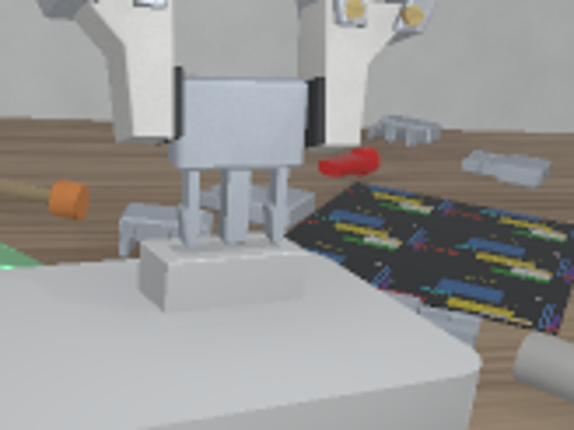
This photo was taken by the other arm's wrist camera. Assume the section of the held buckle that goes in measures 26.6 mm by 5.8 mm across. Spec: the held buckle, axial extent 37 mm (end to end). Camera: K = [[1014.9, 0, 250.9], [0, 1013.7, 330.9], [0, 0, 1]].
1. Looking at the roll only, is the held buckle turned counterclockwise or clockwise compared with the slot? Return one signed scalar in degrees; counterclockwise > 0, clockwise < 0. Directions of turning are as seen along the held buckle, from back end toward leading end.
-8.3

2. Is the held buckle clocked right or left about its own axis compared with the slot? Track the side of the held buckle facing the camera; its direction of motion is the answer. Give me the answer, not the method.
Left

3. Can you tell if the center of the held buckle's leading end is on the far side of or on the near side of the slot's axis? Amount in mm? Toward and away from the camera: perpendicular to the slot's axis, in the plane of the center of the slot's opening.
Hard to tell from this view: somewhere between 5 mm to the near side and 6 mm to the far side. A closer look or another angle would help.

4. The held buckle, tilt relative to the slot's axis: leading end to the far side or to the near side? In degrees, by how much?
Near side, 1.1°

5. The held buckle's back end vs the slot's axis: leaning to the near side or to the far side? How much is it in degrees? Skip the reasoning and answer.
Far side, 1.1°

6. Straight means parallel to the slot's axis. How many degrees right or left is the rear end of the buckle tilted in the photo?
2.4° left.

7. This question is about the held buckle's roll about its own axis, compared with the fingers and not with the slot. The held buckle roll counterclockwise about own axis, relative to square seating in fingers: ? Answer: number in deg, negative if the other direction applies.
-0.1
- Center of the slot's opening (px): x=225, y=245
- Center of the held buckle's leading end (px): x=231, y=240
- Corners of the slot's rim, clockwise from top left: x=166, y=245, x=268, y=237, x=281, y=246, x=178, y=254
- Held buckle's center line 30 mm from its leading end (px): x=239, y=111
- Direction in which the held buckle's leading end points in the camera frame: [-0.06, 0.92, 0.38]
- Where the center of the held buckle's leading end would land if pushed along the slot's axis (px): x=231, y=244
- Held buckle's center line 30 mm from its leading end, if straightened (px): x=244, y=112
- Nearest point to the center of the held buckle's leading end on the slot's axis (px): x=225, y=241
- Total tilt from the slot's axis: 2.6°
